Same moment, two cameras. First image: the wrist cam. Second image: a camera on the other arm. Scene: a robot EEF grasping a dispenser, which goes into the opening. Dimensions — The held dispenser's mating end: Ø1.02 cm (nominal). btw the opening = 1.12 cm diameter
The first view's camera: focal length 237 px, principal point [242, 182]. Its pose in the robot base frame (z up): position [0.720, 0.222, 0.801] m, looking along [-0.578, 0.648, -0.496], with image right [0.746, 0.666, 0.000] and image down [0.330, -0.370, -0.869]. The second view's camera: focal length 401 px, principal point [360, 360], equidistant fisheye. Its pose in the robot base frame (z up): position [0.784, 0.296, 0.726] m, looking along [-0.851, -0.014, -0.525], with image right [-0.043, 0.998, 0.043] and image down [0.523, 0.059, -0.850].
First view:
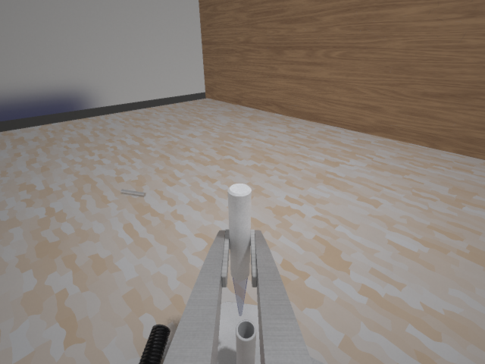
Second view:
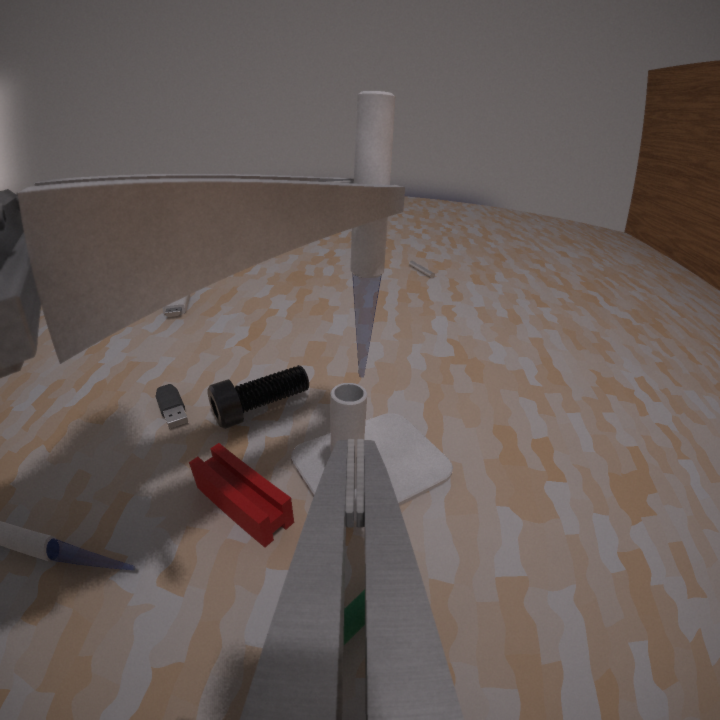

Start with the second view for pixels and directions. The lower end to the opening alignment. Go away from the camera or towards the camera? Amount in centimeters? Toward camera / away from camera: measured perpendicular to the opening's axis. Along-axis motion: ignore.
Towards, 0.88 cm
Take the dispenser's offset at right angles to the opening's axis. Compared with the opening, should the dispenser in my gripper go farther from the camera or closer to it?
It should go closer to the camera.
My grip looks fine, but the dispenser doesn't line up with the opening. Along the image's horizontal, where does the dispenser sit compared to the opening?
To the right of it.
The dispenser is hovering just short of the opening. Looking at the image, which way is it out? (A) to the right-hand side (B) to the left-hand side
A
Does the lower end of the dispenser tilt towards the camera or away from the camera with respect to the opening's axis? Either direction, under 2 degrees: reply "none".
none
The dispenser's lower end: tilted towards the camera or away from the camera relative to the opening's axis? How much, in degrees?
0 degrees
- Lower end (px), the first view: [240, 314]
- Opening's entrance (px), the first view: [246, 329]
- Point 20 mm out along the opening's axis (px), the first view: [246, 311]
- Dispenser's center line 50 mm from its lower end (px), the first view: [240, 265]
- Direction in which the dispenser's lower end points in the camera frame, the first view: [0.00, 0.87, 0.50]
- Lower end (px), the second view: [361, 376]
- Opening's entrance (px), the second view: [349, 392]
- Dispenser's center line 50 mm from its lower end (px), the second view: [368, 252]
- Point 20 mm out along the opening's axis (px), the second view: [350, 346]
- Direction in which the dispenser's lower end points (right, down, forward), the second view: [-0.04, 0.85, 0.52]
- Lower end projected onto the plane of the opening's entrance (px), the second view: [361, 380]
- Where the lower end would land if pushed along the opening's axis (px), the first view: [240, 316]
